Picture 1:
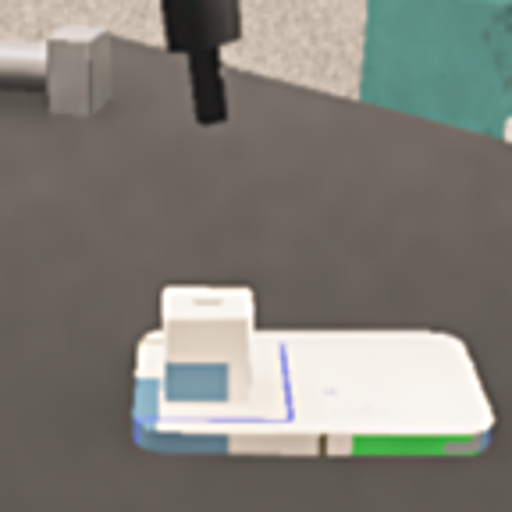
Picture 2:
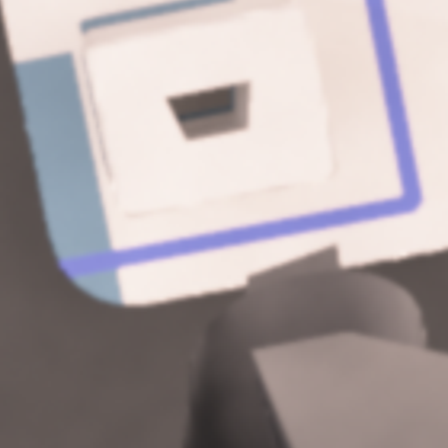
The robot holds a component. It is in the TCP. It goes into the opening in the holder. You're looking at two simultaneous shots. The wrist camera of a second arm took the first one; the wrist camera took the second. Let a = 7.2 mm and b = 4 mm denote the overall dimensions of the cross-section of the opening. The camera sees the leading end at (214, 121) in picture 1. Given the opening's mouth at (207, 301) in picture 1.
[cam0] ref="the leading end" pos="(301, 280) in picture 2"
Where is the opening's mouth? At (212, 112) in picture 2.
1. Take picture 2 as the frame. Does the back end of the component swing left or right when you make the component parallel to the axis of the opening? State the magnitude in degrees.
Right, 7°

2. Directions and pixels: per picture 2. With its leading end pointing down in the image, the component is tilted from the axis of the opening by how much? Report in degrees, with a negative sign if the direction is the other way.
-4

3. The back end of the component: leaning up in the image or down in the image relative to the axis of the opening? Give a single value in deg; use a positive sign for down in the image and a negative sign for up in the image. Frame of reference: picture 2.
4

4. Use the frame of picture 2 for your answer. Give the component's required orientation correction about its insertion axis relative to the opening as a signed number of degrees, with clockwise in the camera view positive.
12°

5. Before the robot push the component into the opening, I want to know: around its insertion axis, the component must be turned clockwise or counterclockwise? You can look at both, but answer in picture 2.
Clockwise

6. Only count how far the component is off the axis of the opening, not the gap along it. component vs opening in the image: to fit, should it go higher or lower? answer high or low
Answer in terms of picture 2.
high

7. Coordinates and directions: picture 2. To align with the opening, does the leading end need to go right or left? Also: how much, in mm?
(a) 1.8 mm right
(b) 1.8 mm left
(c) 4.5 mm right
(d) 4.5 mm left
b

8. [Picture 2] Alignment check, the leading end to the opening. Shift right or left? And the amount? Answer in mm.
Left, 1.8 mm
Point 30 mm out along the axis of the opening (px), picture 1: (210, 149)
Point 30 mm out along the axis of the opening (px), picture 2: (261, 179)
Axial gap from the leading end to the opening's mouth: 36.6 mm
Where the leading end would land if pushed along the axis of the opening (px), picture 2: (233, 177)
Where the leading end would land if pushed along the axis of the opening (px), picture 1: (210, 312)
